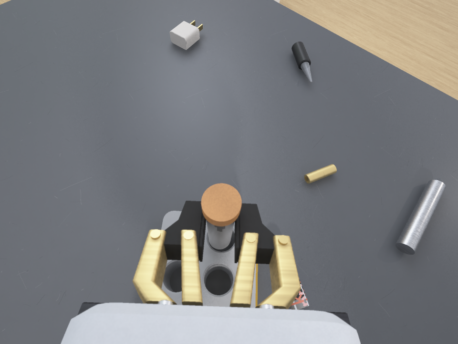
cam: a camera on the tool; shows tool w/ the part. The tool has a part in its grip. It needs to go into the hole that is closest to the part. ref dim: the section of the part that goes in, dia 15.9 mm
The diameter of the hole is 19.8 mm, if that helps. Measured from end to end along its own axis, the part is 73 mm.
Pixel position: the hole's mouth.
x=221, y=237
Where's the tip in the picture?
x=219, y=238
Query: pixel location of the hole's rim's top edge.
x=221, y=223
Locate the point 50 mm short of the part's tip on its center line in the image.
x=220, y=216
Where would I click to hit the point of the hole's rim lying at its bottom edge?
x=221, y=251
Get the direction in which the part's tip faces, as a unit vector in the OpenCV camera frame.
[-0.04, 0.46, 0.88]
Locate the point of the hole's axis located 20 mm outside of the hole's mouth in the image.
x=222, y=229
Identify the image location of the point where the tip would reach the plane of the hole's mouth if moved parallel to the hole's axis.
x=219, y=238
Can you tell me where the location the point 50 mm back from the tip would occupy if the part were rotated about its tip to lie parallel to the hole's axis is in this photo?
x=220, y=216
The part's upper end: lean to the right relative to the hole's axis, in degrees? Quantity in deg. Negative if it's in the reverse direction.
0
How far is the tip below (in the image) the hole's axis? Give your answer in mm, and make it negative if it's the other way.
+1
